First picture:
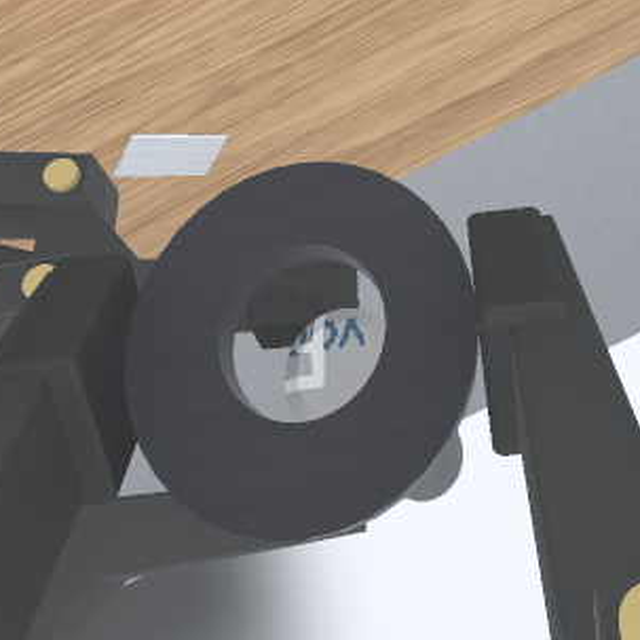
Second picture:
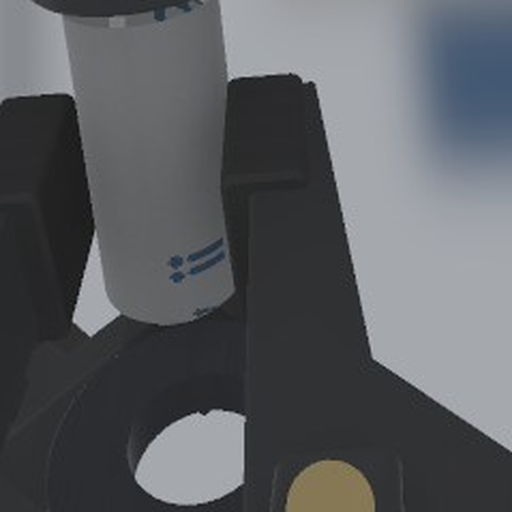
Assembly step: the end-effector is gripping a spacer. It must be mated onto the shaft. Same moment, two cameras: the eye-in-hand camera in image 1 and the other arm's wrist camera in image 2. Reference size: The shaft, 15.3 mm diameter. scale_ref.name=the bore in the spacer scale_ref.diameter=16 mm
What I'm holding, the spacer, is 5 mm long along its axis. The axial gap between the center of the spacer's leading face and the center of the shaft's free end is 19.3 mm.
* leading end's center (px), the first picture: (312, 339)
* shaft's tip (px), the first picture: (343, 370)
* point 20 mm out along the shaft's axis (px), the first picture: (312, 337)
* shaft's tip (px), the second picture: (179, 283)
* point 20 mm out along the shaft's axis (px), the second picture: (200, 437)
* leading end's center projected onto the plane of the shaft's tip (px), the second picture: (179, 285)

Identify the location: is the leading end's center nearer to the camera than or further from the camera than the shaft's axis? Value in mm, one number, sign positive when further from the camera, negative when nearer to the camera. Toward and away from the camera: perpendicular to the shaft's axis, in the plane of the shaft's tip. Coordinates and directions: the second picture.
0
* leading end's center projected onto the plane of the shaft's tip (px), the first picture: (342, 370)

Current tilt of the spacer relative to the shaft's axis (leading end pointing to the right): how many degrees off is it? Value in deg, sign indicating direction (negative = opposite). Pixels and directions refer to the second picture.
0
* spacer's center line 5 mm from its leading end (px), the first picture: (302, 329)
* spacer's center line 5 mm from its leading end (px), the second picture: (204, 470)
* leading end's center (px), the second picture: (199, 433)

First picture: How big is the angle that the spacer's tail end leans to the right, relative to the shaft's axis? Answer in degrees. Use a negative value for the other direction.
0
